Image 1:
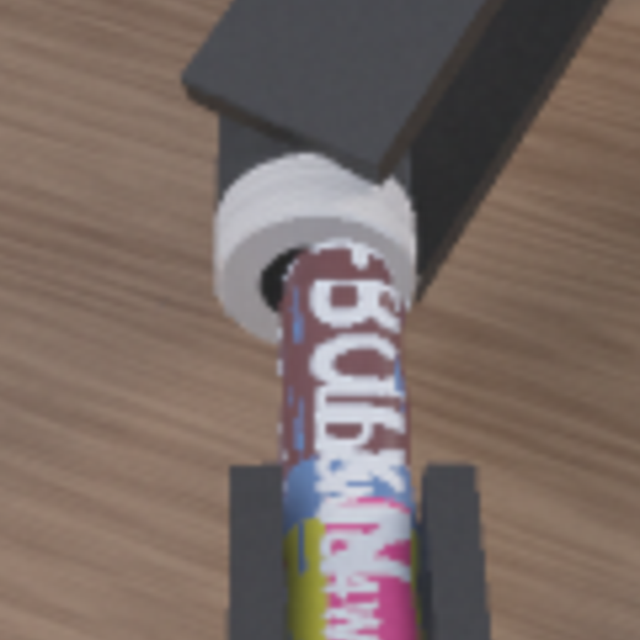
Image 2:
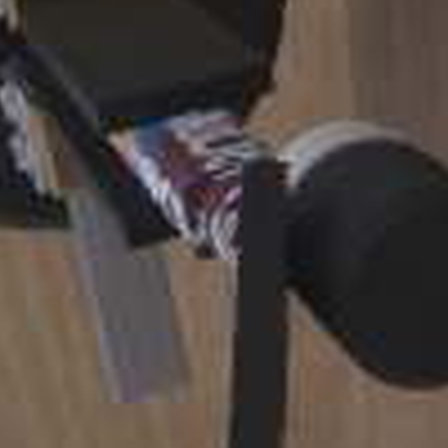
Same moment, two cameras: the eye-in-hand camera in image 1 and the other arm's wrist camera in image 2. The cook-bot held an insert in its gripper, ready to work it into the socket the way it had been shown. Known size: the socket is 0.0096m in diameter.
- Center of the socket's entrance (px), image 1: [316, 284]
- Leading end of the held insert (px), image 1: [339, 276]
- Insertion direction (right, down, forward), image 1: [-0.03, -0.74, 0.67]
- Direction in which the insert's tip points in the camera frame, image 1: [-0.02, -0.74, 0.67]
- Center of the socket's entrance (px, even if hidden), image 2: [345, 209]
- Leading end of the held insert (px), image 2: [259, 228]
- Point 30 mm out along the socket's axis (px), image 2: [260, 132]
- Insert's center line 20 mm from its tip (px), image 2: [209, 173]
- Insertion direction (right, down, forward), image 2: [0.29, 0.20, -0.93]
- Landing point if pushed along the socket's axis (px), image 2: [276, 246]
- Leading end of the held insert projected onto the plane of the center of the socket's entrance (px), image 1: [337, 225]
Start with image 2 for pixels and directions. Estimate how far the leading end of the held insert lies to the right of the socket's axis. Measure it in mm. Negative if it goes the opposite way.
-7
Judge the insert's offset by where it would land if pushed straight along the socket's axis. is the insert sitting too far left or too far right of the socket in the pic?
too far left
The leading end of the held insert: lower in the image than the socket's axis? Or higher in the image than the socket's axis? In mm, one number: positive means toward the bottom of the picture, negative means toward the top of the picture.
3
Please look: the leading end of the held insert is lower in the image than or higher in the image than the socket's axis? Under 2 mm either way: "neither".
Lower
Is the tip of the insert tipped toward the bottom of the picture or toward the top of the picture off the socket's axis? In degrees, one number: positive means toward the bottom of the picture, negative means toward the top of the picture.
0
